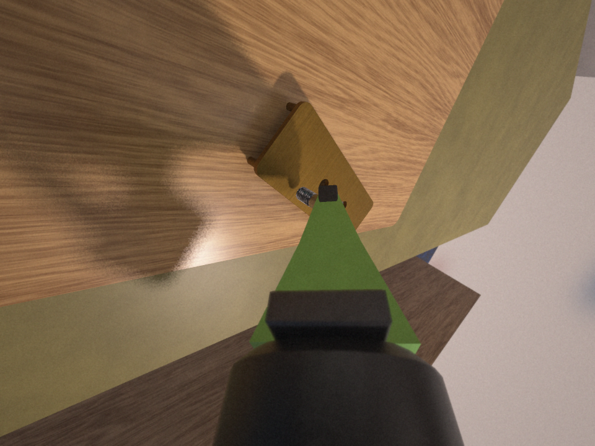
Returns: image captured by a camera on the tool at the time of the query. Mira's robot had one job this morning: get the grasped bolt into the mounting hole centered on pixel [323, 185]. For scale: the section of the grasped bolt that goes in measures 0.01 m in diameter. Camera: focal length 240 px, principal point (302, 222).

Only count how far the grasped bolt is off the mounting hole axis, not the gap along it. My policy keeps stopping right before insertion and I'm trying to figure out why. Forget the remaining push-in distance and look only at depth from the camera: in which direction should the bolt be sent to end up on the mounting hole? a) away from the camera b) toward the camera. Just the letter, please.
a
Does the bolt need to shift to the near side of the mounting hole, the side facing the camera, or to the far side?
far
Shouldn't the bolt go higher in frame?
Yes
